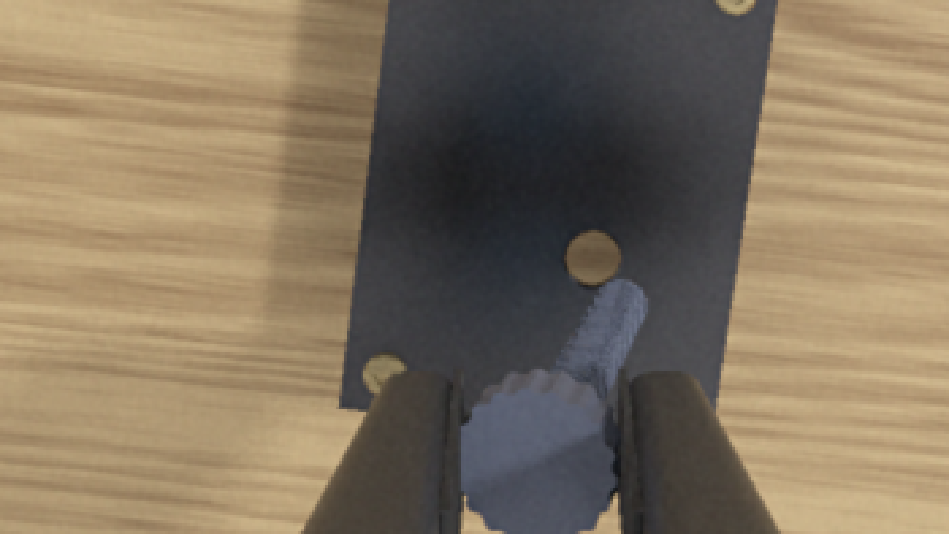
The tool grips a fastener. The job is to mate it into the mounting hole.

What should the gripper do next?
Tilt the fastener's tail end 13° right and 5° up in the image, pivoting on its leading end. Shift the fastener 2 mm left and 1 mm down in the image. Then slide it straight in.

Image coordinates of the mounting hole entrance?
(593, 259)

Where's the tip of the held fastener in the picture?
(621, 303)

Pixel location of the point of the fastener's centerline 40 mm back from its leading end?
(542, 451)

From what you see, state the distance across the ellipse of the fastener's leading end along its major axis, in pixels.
52 px

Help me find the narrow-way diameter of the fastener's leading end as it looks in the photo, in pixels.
48 px

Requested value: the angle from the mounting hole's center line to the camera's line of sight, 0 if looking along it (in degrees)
13°

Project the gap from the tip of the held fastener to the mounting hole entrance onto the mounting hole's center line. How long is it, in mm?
Unclear from nearly end-on: about 8 to 30 mm. A side view would settle it.

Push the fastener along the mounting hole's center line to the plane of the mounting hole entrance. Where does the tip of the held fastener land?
(610, 250)

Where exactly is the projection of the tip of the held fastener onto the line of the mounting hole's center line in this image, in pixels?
(602, 313)

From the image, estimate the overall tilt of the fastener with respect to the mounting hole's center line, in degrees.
14°
